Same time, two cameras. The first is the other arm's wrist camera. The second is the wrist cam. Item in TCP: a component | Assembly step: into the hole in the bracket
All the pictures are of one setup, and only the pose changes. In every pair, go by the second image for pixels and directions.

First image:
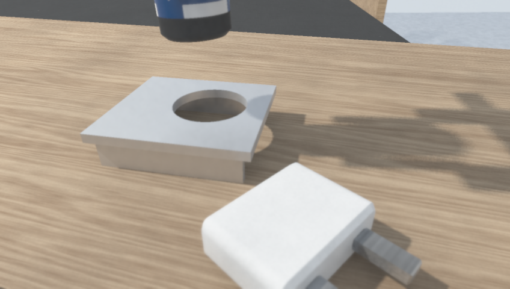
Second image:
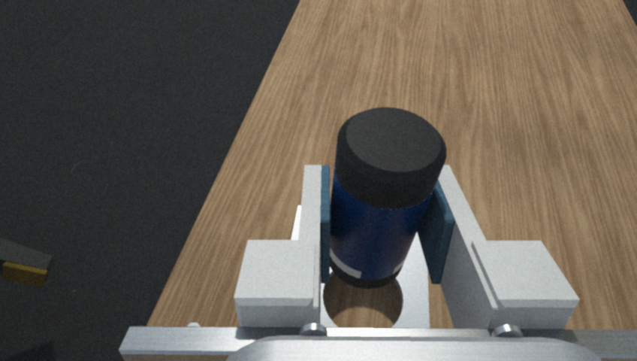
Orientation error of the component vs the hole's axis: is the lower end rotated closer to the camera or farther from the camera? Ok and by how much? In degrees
3.2° closer
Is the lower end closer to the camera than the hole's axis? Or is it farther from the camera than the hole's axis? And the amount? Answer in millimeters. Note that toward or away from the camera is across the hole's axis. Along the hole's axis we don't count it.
2 mm farther

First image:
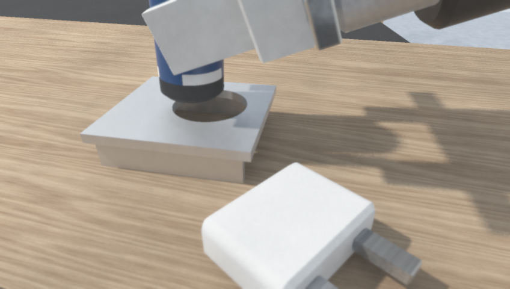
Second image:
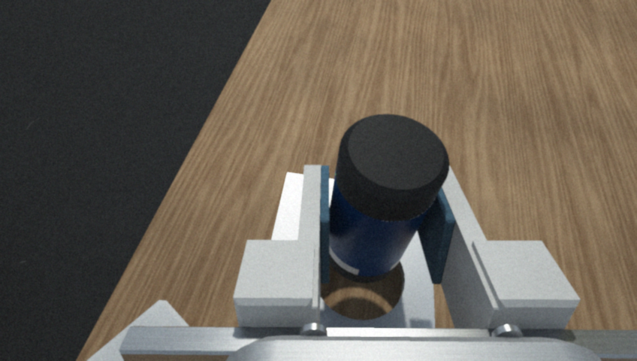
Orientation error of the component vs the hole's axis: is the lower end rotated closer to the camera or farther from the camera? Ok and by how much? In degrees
2.2° farther
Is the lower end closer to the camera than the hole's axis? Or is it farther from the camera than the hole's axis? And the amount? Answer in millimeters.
7 mm farther

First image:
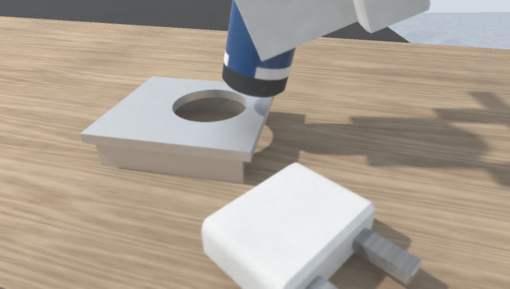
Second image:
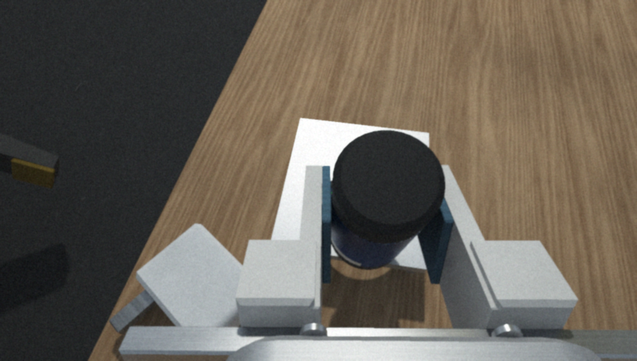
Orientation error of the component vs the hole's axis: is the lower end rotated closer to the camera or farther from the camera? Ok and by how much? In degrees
10.8° farther
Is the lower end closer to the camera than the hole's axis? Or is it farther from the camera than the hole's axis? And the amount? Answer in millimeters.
19 mm closer
